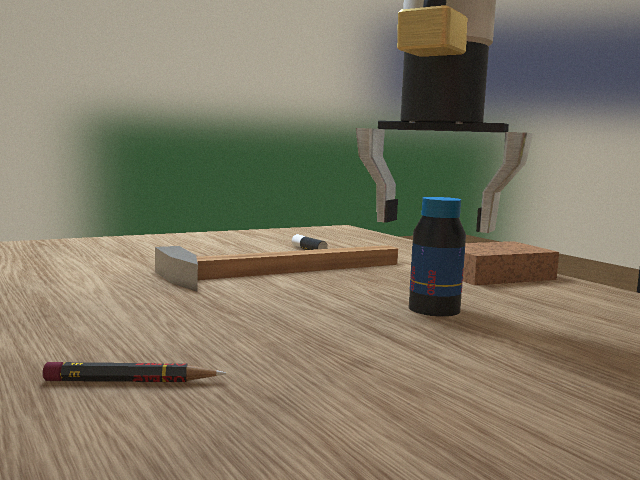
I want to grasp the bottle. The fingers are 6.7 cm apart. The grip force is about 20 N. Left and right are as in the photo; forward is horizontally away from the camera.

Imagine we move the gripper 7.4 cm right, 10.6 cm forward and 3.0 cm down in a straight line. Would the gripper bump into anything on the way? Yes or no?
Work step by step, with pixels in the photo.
Path of the gripper's tip: [434, 225] to [492, 245]
Height above the table: 6.4 cm to 3.4 cm
Nothing is in the way.
Answer: No
